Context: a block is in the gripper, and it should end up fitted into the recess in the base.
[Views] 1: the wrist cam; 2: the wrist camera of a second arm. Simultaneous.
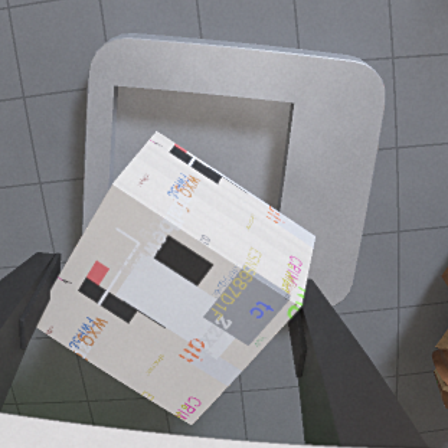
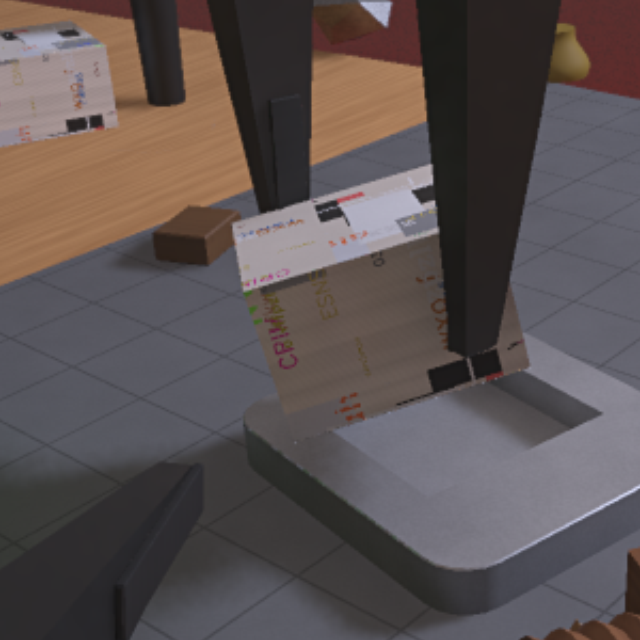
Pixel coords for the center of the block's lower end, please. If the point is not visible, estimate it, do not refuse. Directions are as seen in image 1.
[190, 249]
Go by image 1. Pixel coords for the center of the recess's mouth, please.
[196, 179]
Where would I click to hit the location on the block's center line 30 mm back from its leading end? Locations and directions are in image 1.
[158, 311]
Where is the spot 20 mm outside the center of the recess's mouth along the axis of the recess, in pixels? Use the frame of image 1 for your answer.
[192, 203]
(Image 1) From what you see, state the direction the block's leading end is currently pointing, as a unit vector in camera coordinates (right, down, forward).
[0.24, -0.45, 0.86]
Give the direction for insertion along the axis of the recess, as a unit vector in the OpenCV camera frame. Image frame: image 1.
[0.04, -0.37, 0.93]
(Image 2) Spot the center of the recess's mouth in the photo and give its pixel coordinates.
[447, 408]
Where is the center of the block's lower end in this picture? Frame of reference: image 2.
[394, 360]
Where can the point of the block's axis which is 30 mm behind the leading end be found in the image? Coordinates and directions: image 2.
[356, 231]
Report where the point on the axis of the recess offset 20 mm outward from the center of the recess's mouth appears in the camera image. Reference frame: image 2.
[444, 331]
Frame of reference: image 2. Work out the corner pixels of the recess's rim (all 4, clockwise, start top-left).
[293, 404], [462, 337], [604, 413], [428, 497]
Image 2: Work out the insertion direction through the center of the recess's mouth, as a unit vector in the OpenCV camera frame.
[0.01, 0.86, 0.50]
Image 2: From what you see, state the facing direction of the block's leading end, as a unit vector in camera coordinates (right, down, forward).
[0.23, 0.87, 0.43]
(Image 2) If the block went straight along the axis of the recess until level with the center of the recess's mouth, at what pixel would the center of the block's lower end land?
[398, 430]
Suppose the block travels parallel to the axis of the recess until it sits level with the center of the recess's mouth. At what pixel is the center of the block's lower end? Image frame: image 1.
[193, 225]
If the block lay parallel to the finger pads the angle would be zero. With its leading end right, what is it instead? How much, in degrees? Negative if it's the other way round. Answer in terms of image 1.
11
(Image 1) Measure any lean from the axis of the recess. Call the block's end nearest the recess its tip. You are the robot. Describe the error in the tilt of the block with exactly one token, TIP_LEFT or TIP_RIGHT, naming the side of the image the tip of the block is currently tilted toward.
TIP_RIGHT
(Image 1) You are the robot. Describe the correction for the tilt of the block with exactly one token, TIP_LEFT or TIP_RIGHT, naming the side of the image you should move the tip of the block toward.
TIP_LEFT
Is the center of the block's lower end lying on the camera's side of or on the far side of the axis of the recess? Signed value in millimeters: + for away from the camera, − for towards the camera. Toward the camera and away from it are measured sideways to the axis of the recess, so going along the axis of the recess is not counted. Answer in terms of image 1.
14
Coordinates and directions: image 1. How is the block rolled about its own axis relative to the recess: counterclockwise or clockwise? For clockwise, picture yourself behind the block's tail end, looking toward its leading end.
clockwise
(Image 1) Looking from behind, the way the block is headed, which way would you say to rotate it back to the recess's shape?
Counterclockwise.
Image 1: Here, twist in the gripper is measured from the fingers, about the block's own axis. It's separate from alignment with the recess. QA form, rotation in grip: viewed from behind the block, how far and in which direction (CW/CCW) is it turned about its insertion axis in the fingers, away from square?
26° CW
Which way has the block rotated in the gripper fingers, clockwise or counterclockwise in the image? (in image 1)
Clockwise
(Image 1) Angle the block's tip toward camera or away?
away
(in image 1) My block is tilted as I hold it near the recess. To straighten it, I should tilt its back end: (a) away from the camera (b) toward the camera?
b
